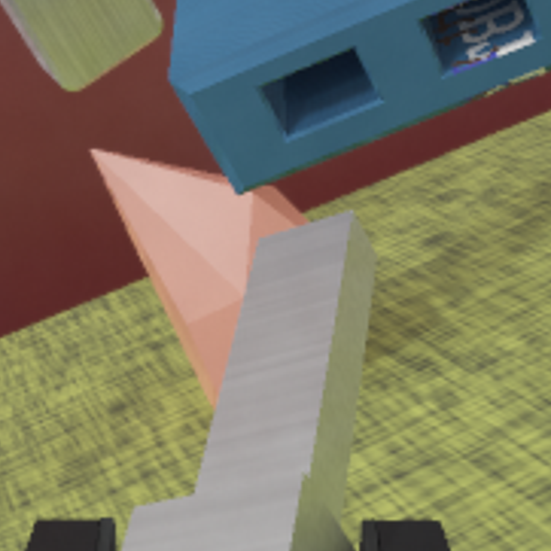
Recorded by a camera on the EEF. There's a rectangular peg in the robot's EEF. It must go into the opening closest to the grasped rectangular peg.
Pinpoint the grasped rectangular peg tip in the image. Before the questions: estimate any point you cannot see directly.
(318, 243)
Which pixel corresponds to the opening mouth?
(320, 94)
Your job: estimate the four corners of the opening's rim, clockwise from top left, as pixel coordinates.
(260, 89), (354, 49), (380, 100), (287, 138)
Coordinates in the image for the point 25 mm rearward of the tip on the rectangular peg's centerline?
(292, 377)
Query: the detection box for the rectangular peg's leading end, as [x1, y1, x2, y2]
[267, 212, 369, 272]
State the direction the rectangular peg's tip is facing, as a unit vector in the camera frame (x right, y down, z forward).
[0.15, -0.60, 0.79]
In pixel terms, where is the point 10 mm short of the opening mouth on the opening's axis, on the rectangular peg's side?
(324, 130)
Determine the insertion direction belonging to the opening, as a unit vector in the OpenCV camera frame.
[-0.01, -0.58, 0.81]
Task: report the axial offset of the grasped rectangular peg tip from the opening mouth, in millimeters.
29.7 mm
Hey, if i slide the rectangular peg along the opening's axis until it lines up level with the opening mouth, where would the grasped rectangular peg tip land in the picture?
(308, 124)
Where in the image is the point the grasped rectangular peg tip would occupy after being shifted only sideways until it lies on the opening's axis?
(332, 211)
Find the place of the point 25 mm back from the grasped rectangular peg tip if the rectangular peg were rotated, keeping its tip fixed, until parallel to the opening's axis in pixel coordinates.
(328, 374)
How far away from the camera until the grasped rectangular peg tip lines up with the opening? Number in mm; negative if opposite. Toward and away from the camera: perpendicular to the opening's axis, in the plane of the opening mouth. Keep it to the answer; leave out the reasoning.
-4.8
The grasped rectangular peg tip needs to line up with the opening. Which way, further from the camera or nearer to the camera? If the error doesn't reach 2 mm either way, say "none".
nearer
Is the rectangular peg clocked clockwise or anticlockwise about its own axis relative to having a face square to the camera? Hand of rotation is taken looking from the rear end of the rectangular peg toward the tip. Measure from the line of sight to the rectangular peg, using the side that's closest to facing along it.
anticlockwise
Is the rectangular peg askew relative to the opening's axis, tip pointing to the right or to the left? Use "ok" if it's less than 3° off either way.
right
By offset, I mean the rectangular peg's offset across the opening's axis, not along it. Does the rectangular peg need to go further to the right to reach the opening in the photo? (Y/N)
Y
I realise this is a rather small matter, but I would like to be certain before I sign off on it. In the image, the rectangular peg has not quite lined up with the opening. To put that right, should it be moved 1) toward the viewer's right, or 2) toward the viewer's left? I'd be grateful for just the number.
1
